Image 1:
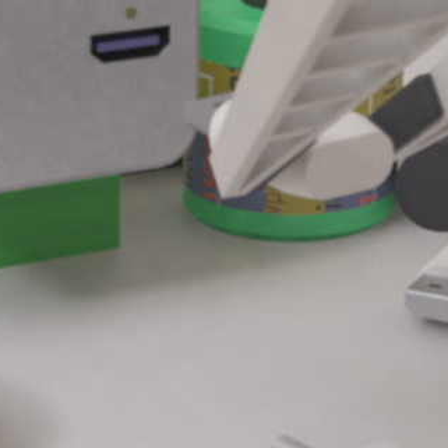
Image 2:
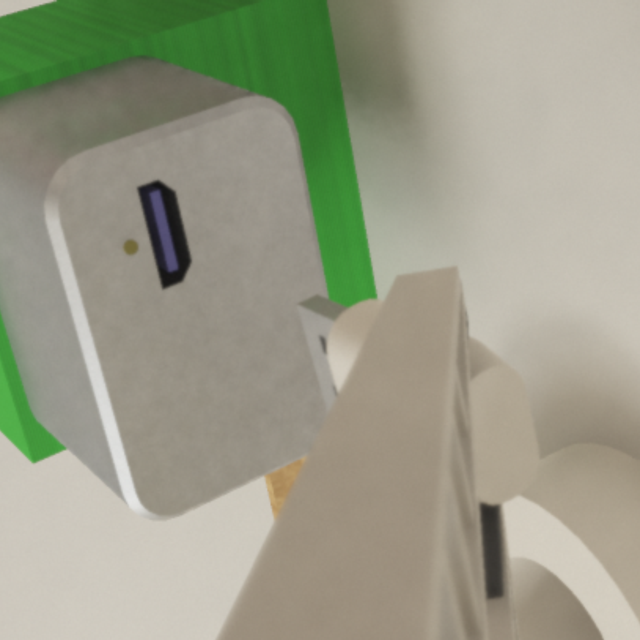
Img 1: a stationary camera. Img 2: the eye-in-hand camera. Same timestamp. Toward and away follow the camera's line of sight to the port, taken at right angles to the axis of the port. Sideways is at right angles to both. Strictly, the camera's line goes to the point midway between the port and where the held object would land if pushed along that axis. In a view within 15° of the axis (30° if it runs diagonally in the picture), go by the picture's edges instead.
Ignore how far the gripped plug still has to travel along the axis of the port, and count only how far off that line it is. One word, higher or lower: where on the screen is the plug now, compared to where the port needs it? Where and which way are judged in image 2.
lower
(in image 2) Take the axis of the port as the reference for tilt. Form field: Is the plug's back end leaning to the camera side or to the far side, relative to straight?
The back end leans 2.8° to the camera side.
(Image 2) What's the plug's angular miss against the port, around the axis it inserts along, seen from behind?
3.0 degrees counterclockwise
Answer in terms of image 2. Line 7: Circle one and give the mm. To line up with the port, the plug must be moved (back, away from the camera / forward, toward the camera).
Forward, toward the camera, 2.7 mm
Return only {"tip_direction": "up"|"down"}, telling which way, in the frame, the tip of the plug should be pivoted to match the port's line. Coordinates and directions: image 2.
{"tip_direction": "up"}
